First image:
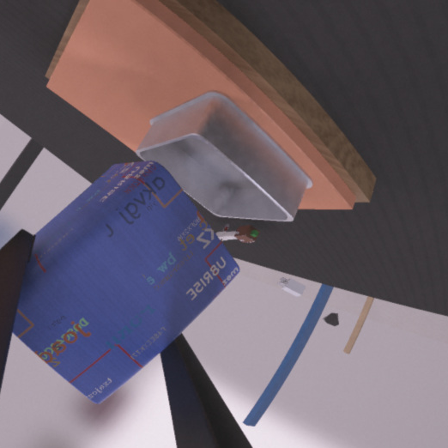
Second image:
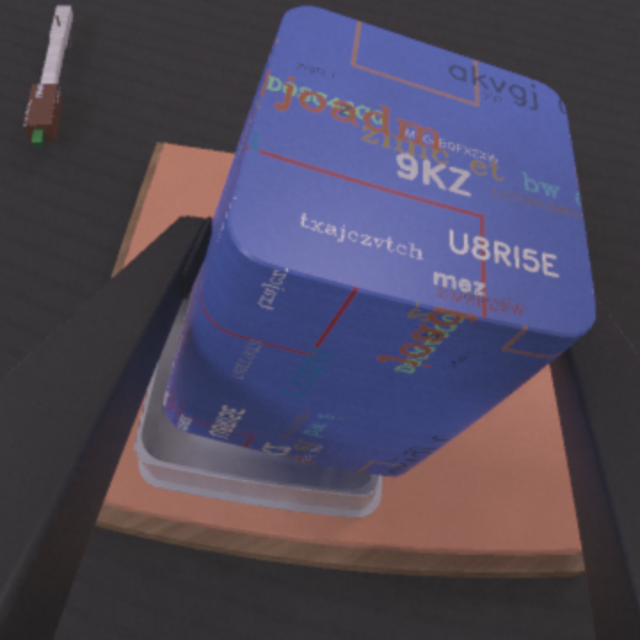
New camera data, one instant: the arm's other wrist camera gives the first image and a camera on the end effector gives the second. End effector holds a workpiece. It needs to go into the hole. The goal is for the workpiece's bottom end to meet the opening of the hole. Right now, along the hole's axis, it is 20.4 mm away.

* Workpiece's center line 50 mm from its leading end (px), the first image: (81, 298)
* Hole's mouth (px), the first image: (209, 184)
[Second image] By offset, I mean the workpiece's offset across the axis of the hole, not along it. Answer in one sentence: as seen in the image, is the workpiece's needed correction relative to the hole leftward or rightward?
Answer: Its needed correction is leftward.
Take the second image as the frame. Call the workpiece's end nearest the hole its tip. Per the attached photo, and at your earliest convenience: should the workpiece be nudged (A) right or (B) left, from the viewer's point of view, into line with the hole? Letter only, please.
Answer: B
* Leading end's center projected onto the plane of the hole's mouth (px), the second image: (304, 378)
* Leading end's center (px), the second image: (305, 346)
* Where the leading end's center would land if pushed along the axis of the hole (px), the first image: (195, 172)
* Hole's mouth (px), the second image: (269, 373)
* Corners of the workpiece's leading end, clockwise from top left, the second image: (212, 217), (423, 276), (414, 481), (156, 424)
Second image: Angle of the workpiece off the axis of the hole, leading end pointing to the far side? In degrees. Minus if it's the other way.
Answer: -1
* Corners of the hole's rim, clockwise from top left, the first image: (135, 153), (197, 135), (293, 220), (216, 215)
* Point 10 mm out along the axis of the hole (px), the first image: (198, 204)
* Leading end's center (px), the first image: (172, 213)
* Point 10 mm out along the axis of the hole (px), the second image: (268, 358)
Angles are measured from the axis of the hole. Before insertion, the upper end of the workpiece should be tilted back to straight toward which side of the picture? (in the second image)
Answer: Left
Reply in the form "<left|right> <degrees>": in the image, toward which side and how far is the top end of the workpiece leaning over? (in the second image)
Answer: right 15
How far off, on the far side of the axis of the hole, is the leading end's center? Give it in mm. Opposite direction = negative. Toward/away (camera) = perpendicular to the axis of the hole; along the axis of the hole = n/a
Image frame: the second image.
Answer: -1.4
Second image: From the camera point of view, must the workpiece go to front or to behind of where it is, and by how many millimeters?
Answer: To behind, 1.4 mm
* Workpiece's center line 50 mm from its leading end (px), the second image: (383, 228)
